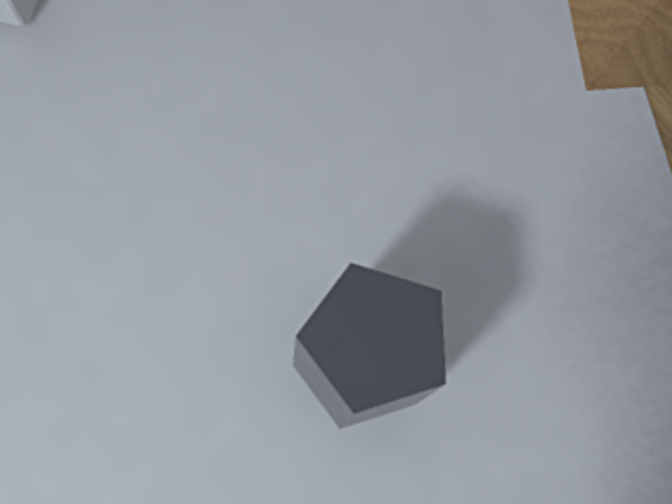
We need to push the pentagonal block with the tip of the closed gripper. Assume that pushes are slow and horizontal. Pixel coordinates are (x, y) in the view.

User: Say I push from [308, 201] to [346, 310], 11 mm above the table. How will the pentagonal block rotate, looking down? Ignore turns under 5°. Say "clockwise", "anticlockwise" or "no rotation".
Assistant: no rotation
